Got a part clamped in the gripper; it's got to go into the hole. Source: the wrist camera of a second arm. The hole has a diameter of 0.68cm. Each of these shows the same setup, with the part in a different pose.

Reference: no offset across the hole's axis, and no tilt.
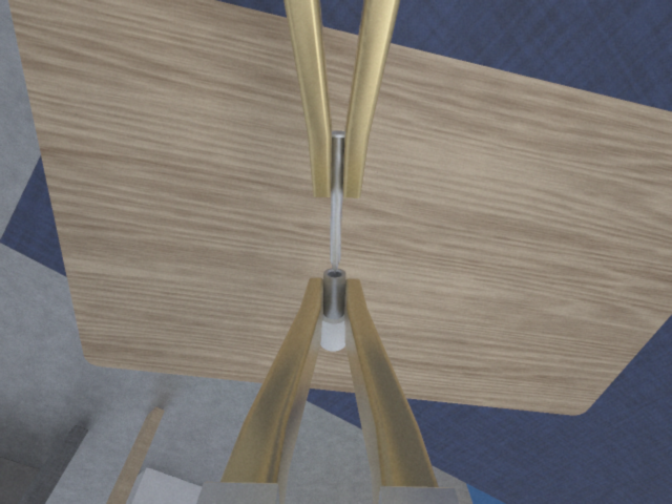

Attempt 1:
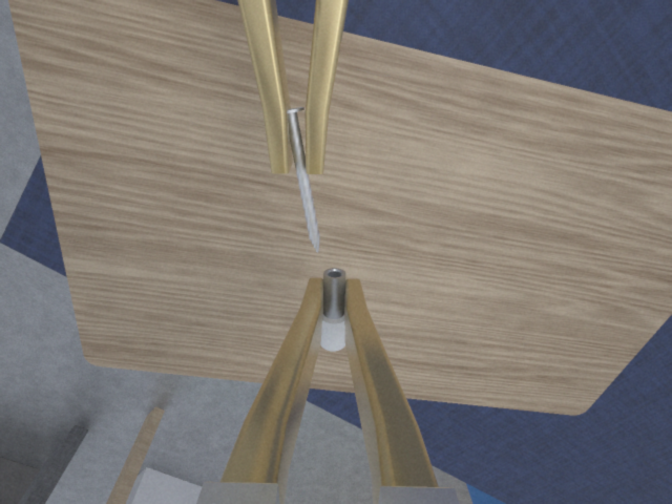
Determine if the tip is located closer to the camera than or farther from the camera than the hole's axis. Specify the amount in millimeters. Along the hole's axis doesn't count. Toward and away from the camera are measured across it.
5 mm farther
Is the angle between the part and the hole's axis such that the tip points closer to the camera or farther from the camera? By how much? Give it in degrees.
1° closer
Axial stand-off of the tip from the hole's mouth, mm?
9 mm

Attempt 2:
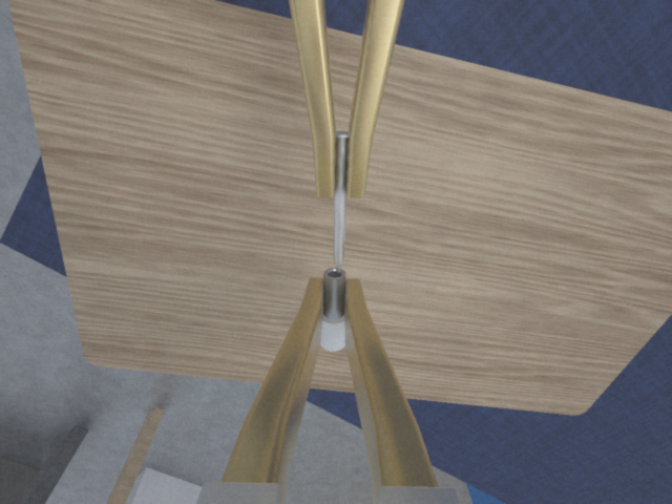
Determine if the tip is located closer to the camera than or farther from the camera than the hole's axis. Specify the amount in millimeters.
0 mm
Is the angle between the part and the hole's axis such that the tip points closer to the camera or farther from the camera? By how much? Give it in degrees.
0°
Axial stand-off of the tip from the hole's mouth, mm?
0 mm

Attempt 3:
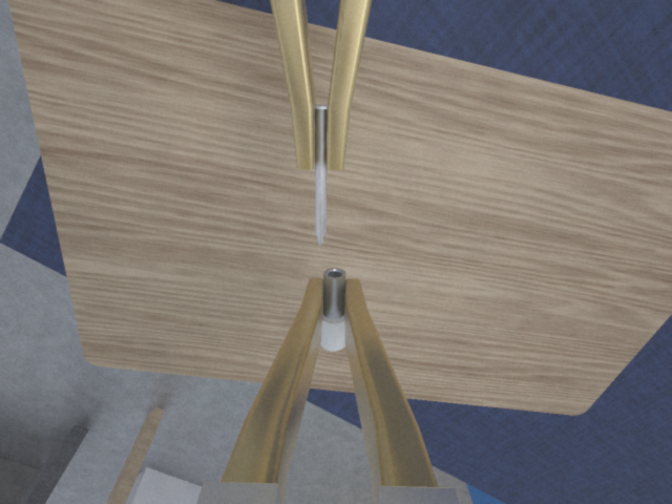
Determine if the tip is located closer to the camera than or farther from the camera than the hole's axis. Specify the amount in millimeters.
8 mm farther
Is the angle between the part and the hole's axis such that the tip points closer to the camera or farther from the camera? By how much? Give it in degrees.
0°
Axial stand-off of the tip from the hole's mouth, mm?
10 mm

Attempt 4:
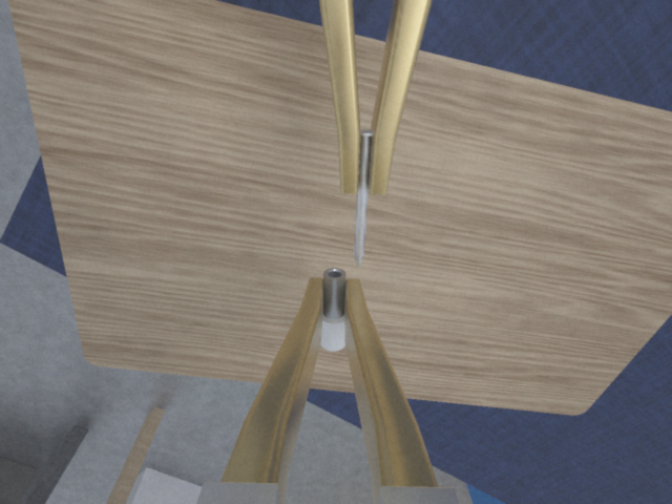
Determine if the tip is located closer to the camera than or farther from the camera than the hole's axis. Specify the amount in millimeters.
7 mm farther
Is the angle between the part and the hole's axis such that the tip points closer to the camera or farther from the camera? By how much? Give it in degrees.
0°
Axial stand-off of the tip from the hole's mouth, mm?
0 mm

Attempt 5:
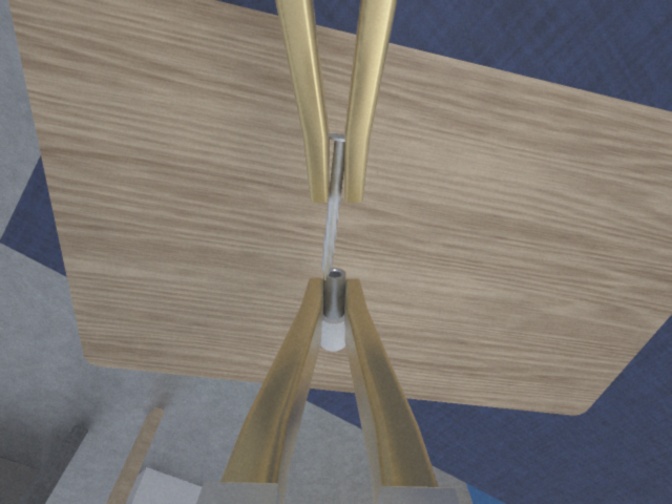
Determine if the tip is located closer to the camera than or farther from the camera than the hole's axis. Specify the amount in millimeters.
7 mm closer
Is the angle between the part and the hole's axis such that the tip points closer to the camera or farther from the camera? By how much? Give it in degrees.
1° farther
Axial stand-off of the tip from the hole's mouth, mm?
0 mm

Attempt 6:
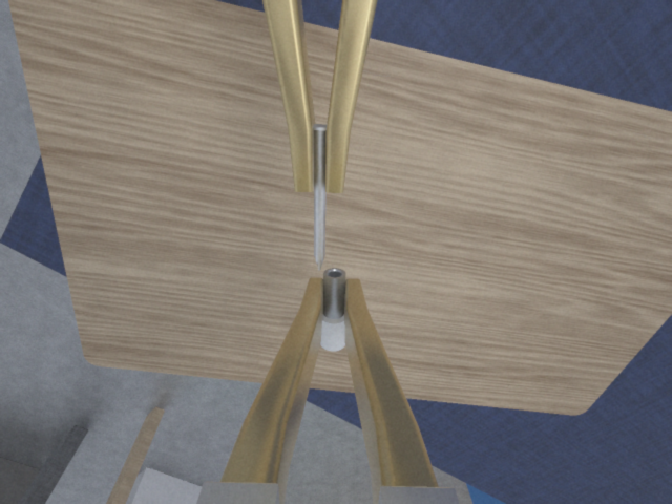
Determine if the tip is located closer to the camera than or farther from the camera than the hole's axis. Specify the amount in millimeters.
2 mm closer
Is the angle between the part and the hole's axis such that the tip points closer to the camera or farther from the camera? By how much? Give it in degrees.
0°
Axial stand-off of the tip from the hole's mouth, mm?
3 mm

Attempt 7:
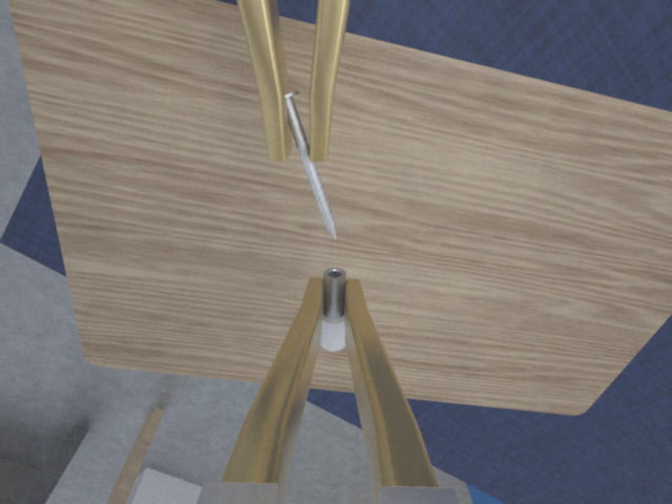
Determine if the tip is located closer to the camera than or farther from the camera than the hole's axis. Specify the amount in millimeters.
2 mm farther
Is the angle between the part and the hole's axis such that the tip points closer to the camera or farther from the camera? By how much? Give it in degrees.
2° closer
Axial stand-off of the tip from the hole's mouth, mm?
17 mm
